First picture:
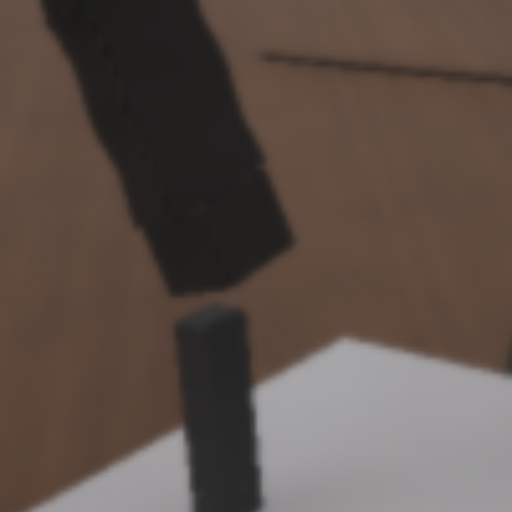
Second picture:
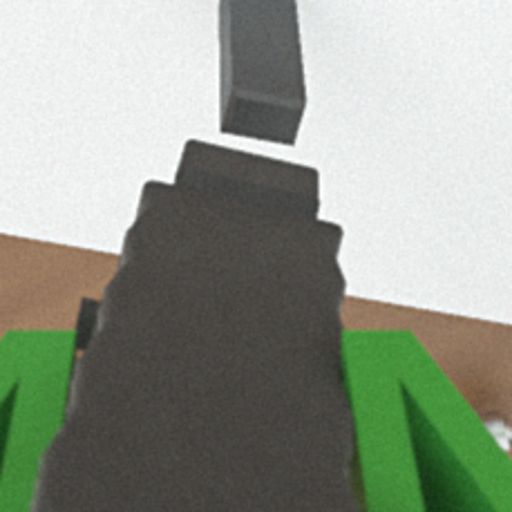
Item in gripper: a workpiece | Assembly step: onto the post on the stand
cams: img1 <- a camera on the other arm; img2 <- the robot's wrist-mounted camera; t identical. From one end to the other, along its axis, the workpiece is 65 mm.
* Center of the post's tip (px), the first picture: (209, 313)
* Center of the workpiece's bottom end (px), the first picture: (233, 270)
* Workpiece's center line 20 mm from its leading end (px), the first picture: (166, 107)
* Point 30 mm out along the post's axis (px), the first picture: (186, 61)
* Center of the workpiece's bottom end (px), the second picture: (240, 206)
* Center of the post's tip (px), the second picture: (263, 120)
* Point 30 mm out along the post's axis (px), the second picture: (276, 331)
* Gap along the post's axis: 6.5 mm
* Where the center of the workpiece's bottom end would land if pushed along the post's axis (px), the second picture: (239, 166)
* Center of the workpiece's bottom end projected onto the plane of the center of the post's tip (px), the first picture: (238, 324)
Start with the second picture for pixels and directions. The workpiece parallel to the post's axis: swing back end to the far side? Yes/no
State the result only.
Yes
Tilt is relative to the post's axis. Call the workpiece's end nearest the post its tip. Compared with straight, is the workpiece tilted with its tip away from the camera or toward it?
It's tilted with its tip away from the camera.
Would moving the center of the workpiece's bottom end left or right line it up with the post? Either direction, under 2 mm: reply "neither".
Right
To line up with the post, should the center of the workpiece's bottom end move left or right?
Right
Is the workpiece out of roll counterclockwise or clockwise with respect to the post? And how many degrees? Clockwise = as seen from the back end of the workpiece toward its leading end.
0 deg
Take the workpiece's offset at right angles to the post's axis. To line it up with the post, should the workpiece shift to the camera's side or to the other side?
the camera's side
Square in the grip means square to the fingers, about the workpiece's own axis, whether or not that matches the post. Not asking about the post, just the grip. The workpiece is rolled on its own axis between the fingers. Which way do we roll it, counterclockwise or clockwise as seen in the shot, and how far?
Counterclockwise, 13°
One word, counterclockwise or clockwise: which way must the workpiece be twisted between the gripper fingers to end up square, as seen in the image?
counterclockwise
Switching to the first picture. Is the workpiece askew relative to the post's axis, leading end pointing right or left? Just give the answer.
Right
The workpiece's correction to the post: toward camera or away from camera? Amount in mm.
Away from camera, 4.4 mm.
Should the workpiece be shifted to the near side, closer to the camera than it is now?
No
